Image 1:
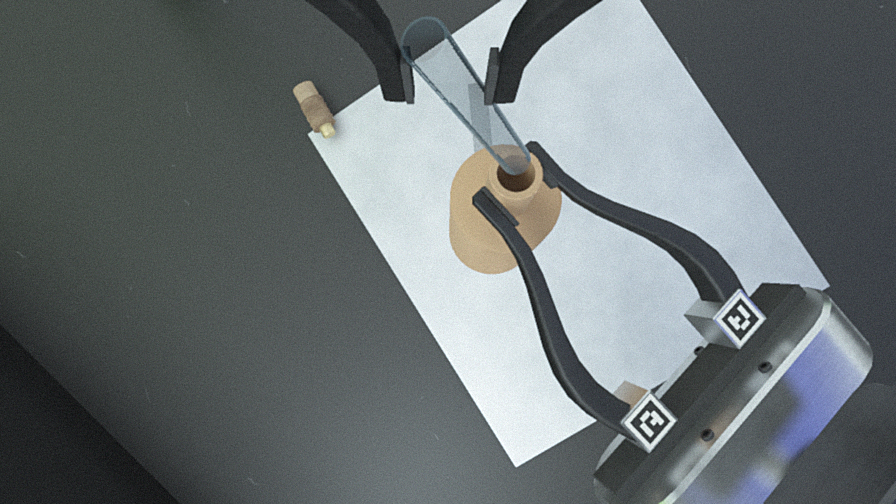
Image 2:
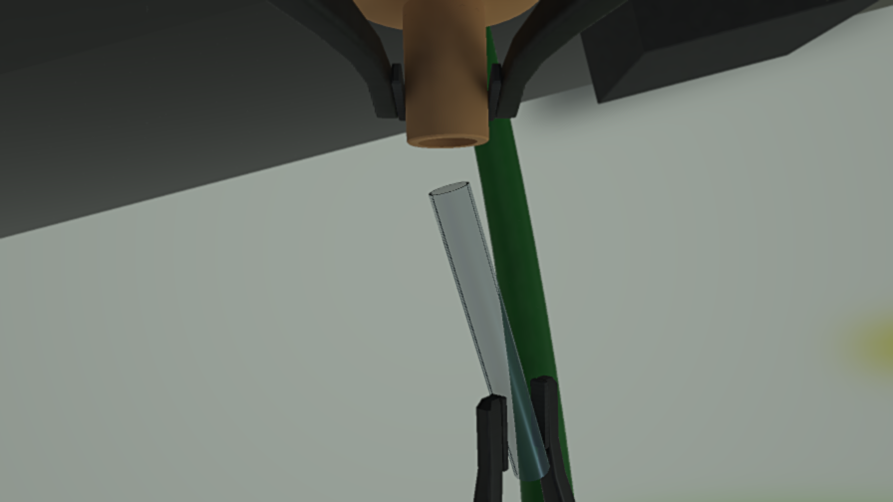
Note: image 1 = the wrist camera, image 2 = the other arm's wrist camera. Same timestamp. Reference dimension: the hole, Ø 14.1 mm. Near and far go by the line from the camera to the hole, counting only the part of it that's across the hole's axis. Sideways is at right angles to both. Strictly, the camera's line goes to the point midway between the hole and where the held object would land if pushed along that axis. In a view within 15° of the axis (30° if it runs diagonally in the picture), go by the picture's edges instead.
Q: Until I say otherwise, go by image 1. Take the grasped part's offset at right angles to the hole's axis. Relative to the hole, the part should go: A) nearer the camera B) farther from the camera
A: A

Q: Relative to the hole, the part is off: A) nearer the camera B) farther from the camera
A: B

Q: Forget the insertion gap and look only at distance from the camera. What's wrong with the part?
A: Too far from the camera.

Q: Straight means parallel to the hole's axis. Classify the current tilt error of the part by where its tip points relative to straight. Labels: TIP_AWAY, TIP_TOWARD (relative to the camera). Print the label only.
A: TIP_AWAY

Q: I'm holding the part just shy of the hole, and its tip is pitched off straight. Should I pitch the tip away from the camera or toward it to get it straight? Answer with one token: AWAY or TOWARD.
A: TOWARD

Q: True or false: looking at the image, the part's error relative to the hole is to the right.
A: False

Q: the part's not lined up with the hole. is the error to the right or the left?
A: to the left

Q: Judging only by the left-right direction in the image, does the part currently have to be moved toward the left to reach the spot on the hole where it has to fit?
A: No

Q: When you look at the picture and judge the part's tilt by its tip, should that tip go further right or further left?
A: The tip should go further left.

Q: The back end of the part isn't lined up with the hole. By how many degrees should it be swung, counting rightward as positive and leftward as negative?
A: +18°
